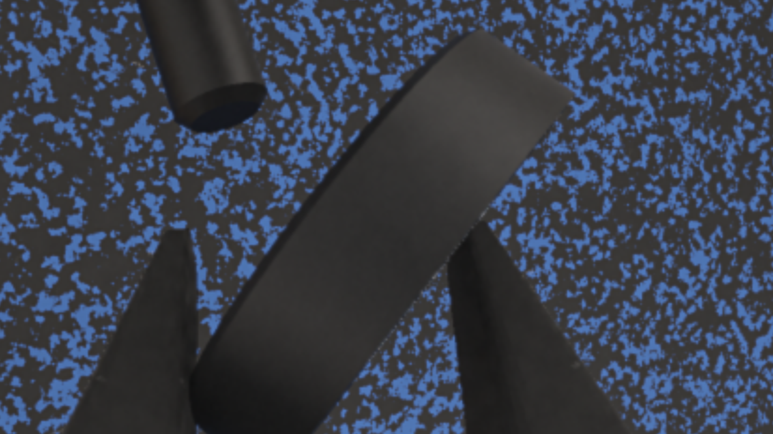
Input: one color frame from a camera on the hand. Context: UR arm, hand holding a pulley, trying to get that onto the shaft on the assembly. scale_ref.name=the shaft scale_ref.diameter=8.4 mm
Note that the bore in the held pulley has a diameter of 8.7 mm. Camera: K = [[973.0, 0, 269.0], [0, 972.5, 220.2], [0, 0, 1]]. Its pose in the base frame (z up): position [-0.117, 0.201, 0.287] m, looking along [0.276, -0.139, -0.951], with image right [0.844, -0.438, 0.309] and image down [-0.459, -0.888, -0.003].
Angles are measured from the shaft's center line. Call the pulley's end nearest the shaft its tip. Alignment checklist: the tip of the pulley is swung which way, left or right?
left
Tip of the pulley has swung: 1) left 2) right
1
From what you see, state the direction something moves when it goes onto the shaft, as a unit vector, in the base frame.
[0.22, 0.93, -0.30]
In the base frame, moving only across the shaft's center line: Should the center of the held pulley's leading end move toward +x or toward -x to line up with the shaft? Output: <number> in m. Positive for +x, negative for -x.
-0.0065
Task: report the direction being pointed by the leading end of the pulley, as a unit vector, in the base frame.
[-0.33, 0.85, -0.40]
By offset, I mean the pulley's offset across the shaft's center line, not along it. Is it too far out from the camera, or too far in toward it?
Too far out from the camera, 4.1 mm.
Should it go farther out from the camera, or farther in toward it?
Farther in toward the camera, 4.1 mm.
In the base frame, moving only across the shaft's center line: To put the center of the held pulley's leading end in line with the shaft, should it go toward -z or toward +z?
+z
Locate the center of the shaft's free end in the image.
(225,117)
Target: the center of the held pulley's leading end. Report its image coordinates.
(332,223)
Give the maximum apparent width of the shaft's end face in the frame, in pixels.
72
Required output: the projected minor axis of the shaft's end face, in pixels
24
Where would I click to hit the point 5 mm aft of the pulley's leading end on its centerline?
(378,259)
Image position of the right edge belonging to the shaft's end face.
(259,105)
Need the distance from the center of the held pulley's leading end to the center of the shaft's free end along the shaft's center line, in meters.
0.0110
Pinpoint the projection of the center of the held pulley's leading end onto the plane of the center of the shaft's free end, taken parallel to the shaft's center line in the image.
(292,110)
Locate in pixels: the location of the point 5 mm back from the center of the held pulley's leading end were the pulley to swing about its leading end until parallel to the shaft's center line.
(351,277)
